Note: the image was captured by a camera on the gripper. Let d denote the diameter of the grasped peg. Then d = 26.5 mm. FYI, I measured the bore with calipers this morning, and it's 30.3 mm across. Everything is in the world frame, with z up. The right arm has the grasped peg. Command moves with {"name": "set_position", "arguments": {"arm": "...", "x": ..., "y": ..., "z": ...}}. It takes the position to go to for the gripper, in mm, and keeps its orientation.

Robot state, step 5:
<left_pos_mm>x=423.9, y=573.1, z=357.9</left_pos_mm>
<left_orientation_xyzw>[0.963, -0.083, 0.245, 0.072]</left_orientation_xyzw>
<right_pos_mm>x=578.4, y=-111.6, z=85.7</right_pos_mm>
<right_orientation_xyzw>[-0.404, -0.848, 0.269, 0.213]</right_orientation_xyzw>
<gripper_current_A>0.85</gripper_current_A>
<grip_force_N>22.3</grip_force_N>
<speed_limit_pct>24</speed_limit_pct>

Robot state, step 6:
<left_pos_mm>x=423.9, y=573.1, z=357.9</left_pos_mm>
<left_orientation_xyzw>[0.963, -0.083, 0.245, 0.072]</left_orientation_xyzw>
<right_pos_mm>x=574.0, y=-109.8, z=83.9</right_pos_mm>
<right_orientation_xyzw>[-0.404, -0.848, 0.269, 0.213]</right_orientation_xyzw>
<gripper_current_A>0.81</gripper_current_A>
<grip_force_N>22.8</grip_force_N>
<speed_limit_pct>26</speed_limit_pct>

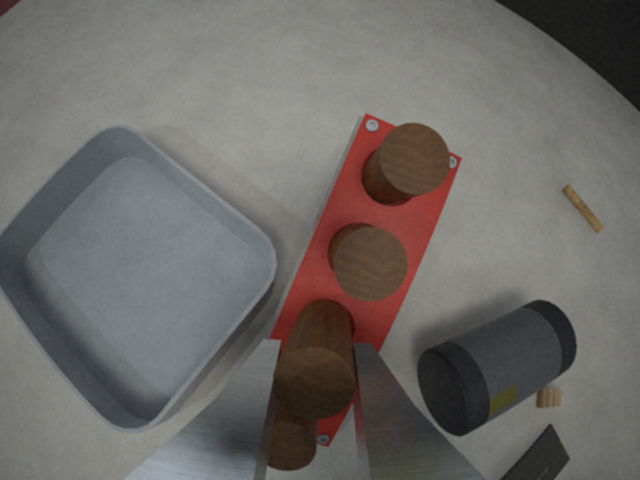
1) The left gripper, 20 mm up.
{"name": "set_position", "arguments": {"arm": "left", "x": 423.9, "y": 573.1, "z": 377.9}}
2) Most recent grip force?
22.8 N
